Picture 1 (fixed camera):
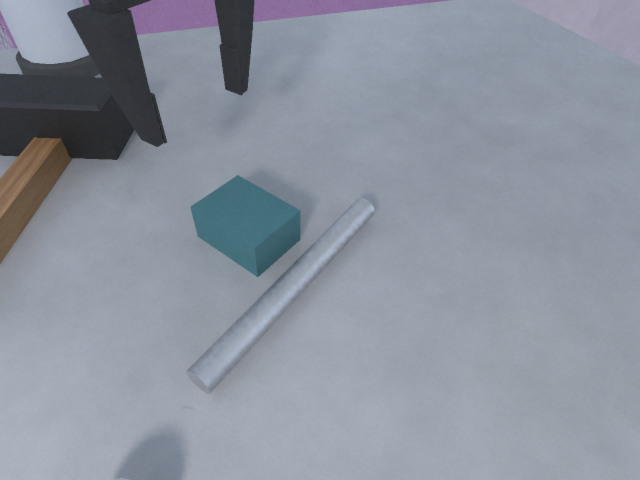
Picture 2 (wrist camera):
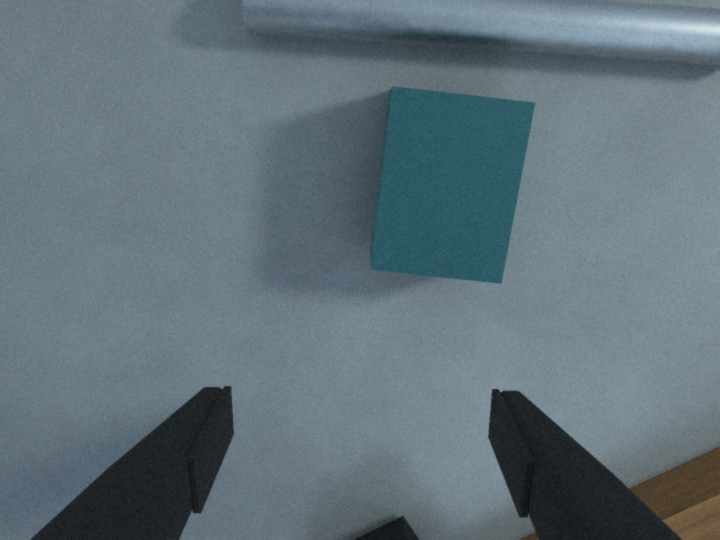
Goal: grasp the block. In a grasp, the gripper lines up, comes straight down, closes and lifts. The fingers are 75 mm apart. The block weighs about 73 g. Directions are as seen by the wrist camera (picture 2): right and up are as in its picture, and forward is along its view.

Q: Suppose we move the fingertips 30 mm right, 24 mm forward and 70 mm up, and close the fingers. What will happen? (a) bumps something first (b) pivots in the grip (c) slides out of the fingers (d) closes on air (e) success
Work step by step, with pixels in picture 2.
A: Open fingertips: (338, 183) and (561, 185)
Their height above the table: 25 mm
Way in: clear.
The fingers overlap it by 5 mm from their tips.
Width at the pads: 46 mm
Once gripped, the pads press on it about 5° from head-on.
Weight: about 73 g
Center of mass: (443, 184), 1 mm horizontally from the middle of where it's gripped
The pads can hold that.
Answer: e
